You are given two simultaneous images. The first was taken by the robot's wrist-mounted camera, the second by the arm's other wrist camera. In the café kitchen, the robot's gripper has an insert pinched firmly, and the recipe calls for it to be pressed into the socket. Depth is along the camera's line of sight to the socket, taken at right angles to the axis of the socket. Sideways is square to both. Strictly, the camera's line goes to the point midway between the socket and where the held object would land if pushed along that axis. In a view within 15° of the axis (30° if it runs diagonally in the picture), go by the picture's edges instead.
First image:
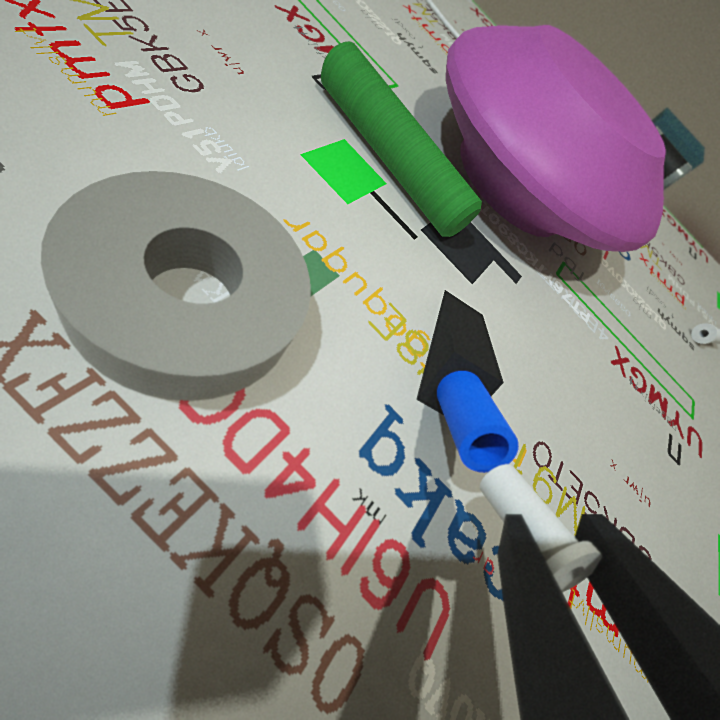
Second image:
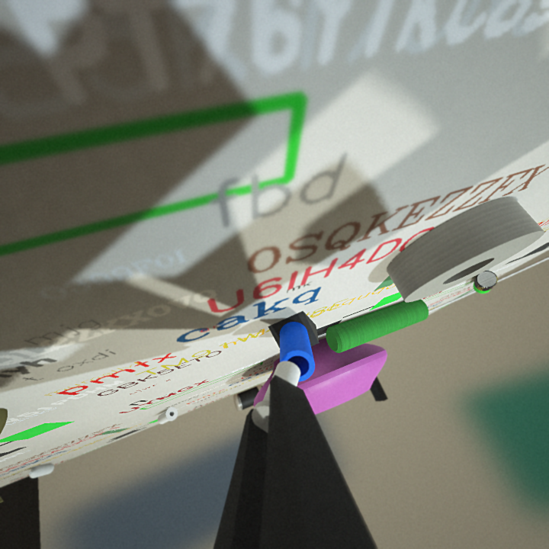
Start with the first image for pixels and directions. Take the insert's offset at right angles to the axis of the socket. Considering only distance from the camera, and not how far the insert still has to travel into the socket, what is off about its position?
It is too far from the camera
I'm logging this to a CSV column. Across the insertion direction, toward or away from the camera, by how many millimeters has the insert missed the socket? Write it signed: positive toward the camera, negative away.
-3.7
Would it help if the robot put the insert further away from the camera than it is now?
No
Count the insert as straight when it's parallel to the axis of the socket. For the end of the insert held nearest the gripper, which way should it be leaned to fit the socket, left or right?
left
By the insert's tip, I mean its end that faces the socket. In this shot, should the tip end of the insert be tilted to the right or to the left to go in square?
It should be tilted to the right.
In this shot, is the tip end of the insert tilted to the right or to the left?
It's tilted to the left.
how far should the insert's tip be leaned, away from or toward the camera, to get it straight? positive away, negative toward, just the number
+16°
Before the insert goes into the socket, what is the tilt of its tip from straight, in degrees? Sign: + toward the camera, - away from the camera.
+16°
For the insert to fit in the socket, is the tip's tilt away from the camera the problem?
No
